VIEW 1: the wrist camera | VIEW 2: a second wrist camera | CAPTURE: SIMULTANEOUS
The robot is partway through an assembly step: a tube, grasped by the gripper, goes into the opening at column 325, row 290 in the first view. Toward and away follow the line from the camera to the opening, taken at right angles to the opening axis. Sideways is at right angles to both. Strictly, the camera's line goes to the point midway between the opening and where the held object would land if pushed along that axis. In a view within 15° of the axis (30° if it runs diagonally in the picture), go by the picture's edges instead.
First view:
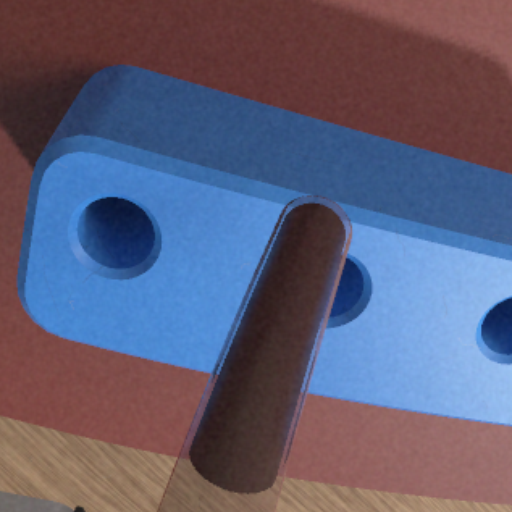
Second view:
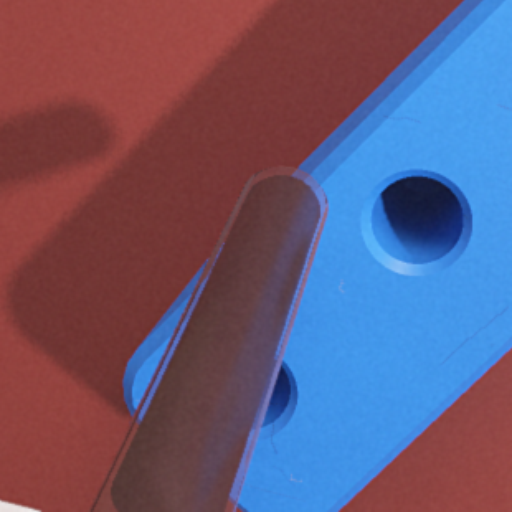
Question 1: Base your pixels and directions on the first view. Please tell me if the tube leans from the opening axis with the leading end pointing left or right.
Right

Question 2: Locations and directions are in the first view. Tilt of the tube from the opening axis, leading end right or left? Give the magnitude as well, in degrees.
15.5° right

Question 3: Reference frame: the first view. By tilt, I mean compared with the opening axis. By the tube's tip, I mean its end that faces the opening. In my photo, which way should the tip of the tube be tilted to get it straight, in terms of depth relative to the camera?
Away from the camera

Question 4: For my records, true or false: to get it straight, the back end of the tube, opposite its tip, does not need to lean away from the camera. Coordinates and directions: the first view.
True

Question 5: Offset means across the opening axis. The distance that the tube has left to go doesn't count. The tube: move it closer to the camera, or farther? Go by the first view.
Farther

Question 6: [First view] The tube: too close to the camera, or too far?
Too close
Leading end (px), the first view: [316, 224]
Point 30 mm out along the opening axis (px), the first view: [345, 417]
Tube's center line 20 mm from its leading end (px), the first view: [283, 316]
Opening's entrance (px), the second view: [416, 223]
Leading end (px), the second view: [286, 199]
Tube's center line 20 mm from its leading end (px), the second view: [243, 307]
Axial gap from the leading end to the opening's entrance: 8.5 mm
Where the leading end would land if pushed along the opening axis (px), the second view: [299, 180]
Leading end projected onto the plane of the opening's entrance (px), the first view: [313, 197]
